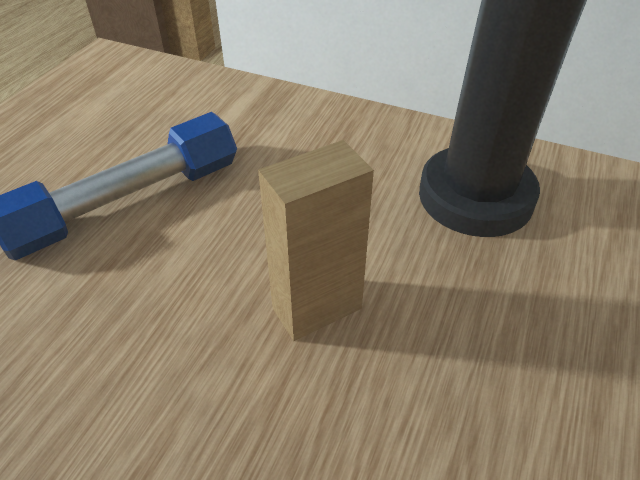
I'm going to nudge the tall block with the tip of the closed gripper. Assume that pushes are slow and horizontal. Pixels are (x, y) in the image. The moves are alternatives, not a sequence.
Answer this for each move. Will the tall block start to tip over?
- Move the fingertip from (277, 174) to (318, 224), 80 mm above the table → Yes
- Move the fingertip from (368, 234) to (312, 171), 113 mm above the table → Yes
